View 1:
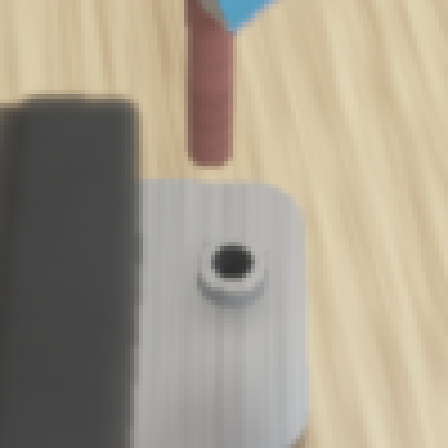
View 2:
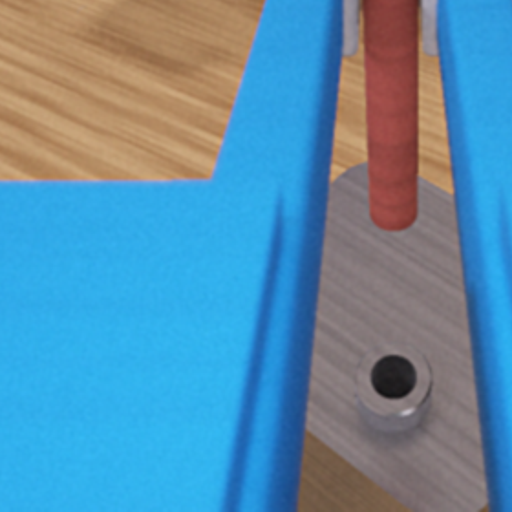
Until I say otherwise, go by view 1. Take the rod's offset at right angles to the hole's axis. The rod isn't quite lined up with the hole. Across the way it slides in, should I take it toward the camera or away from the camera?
away

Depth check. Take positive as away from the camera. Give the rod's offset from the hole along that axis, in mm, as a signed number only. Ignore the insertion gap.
-2.3

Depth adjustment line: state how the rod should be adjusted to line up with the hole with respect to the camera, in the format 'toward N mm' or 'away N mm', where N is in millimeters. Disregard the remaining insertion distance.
away 2.3 mm

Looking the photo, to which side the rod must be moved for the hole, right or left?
Right
